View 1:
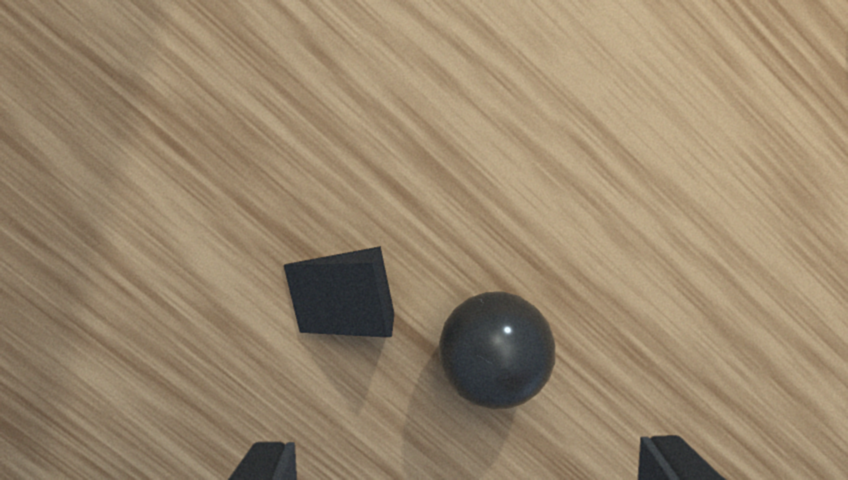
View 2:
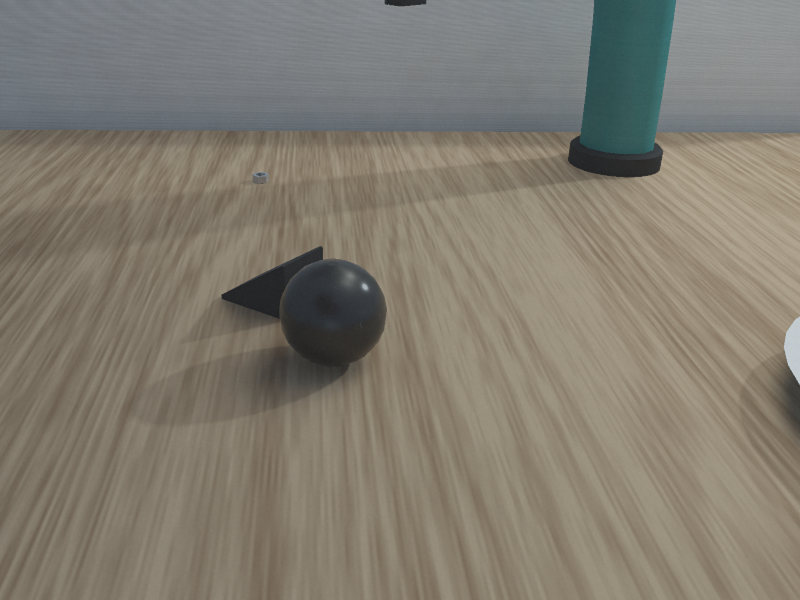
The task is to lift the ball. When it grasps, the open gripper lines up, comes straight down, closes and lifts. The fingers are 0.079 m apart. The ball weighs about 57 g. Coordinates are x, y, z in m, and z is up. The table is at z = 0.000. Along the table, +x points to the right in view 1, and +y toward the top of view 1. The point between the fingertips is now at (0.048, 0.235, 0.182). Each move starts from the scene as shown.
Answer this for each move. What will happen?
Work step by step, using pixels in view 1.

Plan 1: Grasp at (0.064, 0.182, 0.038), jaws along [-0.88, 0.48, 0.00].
Open fingertips: (401, 364) and (544, 436)
Their height above the table: 0.038 m
Way in: clear.
The fingers overlap it by 0.014 m from their tips.
They meet a corner or a slope.
That's too steep for friction to hold.
Answer: It slips out of the fingers as they lift.

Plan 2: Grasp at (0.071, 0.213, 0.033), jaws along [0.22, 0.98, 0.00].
Open fingertips: (470, 409) and (509, 257)
Their height above the table: 0.033 m
Way in: clear.
The fingers overlap it by 0.024 m from their tips.
Width at the pads: 0.055 m
Once gripped, the pads press on it about 10° from head-on.
Weight: about 57 g
Center of mass: (496, 349), 0.006 m horizontally from the middle of where it's gripped
The pads can hold that.
Answer: It's held firmly, and lifts cleanly.
